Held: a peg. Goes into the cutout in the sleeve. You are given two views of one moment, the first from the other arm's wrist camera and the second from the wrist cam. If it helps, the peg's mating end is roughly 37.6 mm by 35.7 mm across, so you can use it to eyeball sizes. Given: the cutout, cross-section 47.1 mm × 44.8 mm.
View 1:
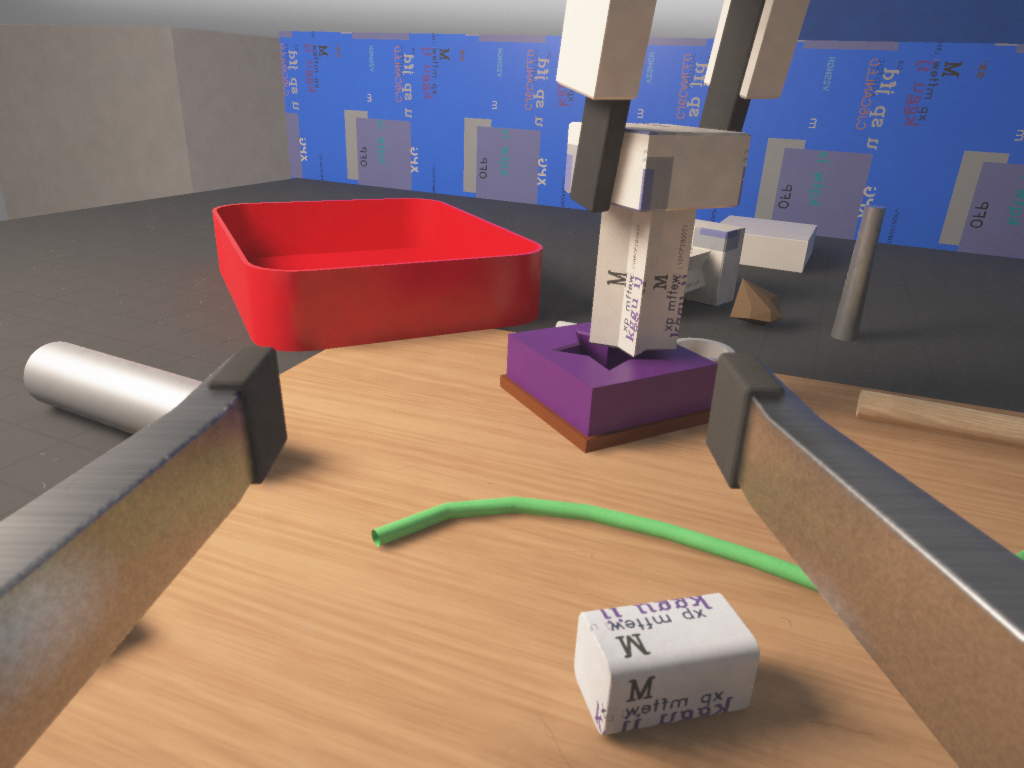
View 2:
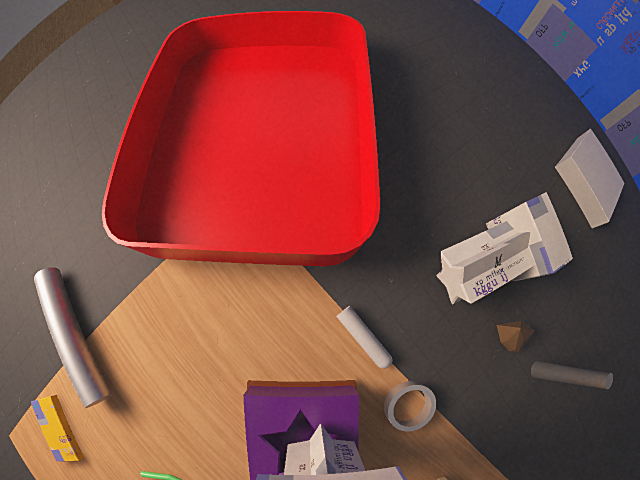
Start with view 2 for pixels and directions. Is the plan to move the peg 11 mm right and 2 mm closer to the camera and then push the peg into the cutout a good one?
No. That move goes the wrong way. Move the peg 11 mm left and 2 mm closer to the camera. Then slide it straight in.
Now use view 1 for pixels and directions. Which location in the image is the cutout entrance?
(609, 348)
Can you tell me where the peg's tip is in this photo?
(631, 343)
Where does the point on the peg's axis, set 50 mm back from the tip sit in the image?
(645, 230)
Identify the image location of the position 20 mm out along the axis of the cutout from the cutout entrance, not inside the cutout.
(613, 304)
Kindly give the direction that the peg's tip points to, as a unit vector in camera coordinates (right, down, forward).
[-0.05, 0.92, 0.40]
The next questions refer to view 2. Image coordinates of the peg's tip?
(321, 451)
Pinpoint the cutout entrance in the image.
(302, 448)
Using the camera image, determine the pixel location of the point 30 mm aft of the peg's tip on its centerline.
(324, 478)
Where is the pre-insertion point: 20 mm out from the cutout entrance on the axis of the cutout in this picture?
(301, 464)
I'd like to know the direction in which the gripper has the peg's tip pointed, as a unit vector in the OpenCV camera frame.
[-0.05, 0.23, 0.97]
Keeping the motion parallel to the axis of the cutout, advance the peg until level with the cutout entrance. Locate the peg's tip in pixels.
(321, 450)
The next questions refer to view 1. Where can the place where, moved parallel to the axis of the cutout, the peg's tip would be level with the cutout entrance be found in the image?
(631, 346)
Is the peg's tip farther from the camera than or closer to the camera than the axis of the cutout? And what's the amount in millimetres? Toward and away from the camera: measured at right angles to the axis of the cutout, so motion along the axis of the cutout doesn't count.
farther, 5 mm
